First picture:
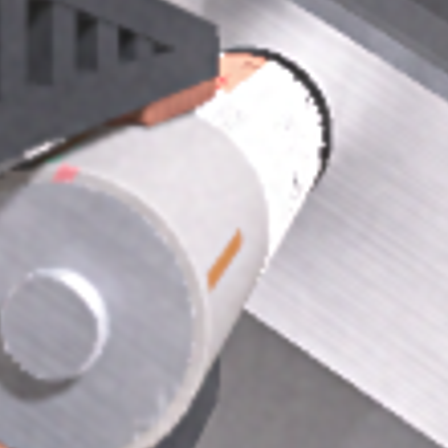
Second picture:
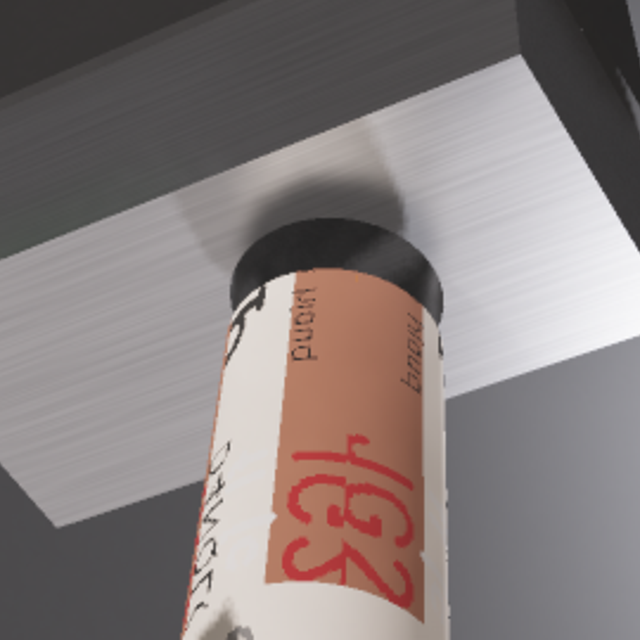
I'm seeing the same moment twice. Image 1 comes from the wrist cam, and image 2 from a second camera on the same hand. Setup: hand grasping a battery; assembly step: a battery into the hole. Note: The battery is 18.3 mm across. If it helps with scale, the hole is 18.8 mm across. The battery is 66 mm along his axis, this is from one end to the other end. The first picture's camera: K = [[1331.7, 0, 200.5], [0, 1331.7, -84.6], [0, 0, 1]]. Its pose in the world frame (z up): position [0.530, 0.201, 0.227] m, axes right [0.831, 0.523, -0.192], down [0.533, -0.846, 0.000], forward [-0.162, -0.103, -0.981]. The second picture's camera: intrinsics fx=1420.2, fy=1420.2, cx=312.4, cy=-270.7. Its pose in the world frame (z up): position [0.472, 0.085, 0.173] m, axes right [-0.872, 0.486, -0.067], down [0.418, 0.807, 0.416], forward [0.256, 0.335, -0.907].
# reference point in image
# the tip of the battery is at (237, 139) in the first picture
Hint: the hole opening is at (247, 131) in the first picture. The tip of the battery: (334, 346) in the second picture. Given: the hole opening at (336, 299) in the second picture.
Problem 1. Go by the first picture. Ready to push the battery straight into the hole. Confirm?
Yes. It's lined up and straight, so slide it straight in.
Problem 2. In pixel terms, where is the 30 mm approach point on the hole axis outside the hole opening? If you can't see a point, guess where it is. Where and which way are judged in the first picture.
(194, 185)
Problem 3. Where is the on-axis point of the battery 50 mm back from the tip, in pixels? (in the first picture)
(120, 257)
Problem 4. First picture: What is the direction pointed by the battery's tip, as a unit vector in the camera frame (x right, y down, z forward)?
[0.19, 0.00, 0.98]
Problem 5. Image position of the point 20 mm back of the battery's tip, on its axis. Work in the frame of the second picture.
(319, 572)
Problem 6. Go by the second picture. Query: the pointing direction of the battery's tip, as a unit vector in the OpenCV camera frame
[0.07, -0.42, 0.91]
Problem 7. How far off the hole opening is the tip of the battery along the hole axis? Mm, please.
5.2 mm
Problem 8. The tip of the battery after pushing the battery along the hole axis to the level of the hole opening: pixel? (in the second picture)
(337, 298)
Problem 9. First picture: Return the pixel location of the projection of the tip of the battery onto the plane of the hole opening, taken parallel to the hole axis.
(245, 131)
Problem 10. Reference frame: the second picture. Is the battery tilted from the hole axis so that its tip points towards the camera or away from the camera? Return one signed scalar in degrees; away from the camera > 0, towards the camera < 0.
0.0
